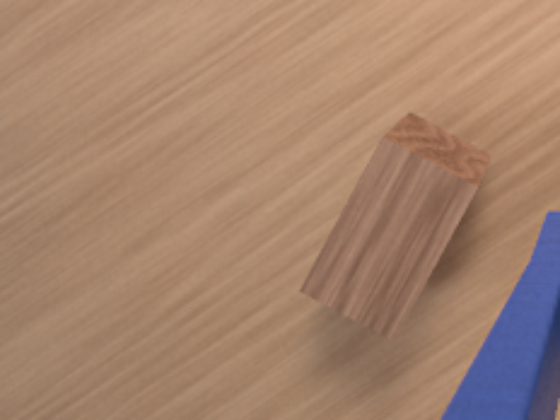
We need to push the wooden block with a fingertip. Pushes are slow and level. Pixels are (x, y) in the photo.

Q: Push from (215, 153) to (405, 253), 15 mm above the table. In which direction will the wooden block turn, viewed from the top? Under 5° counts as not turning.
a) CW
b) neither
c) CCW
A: c
